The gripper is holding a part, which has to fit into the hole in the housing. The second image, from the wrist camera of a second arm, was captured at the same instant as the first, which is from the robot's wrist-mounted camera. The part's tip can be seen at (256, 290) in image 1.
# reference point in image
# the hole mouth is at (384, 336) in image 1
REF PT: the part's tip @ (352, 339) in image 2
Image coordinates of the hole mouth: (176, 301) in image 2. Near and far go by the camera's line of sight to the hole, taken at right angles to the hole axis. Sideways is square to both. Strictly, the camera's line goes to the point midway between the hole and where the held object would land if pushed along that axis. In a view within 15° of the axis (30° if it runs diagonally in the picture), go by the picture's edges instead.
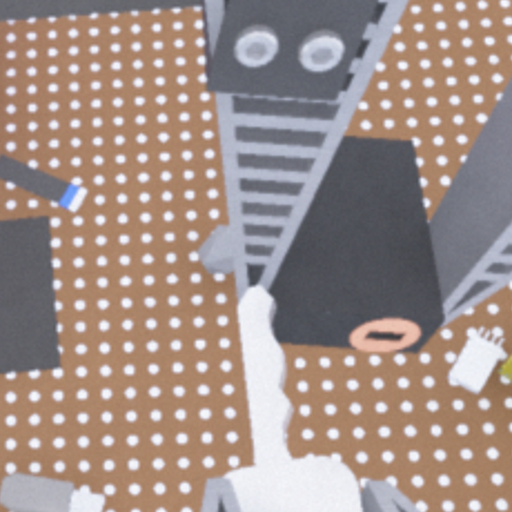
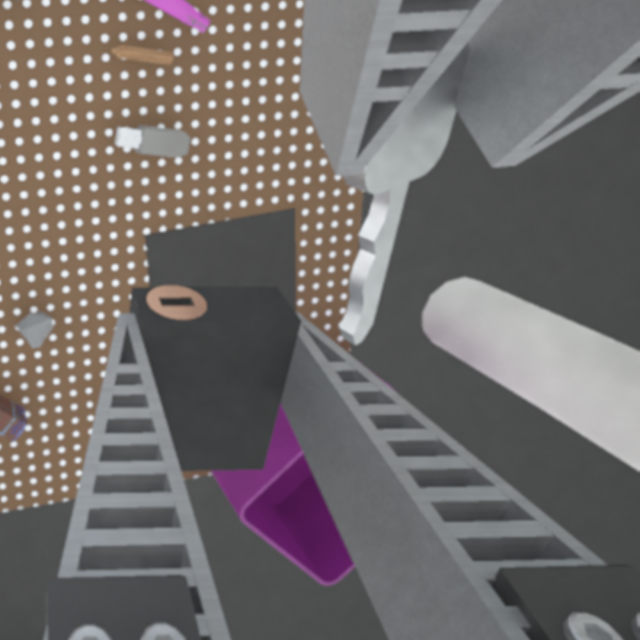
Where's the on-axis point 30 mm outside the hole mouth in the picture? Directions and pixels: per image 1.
(405, 490)
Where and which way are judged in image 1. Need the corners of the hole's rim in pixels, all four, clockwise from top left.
(369, 330), (407, 333), (399, 341), (362, 339)
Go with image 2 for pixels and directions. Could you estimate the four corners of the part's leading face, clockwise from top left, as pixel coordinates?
(342, 337), (348, 333), (362, 341), (355, 345)
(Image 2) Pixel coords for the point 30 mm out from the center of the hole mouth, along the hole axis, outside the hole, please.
(195, 167)
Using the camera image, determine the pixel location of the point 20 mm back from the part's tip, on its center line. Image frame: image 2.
(375, 243)
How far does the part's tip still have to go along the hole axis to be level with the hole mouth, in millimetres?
2.7 mm
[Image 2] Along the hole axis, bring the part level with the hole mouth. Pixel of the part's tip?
(348, 351)
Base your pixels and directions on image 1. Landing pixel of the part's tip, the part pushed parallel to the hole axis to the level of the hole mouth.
(255, 276)
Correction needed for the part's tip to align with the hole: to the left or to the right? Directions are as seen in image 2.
Left
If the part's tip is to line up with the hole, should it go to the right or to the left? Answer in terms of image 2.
Left
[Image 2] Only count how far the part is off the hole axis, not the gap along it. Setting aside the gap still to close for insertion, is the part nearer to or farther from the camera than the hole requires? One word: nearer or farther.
nearer
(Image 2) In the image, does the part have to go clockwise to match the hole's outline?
Yes.
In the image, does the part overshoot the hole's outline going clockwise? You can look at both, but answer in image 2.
No.
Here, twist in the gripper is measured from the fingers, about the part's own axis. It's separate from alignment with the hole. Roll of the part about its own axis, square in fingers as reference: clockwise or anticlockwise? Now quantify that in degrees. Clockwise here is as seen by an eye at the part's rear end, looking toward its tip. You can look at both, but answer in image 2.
29° anticlockwise
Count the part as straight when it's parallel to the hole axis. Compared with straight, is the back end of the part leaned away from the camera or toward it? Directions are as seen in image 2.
Toward the camera
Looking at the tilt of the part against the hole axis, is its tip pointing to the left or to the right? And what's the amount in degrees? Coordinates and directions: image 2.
3° right
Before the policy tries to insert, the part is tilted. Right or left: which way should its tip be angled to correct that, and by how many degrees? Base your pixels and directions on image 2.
Left, 3 degrees
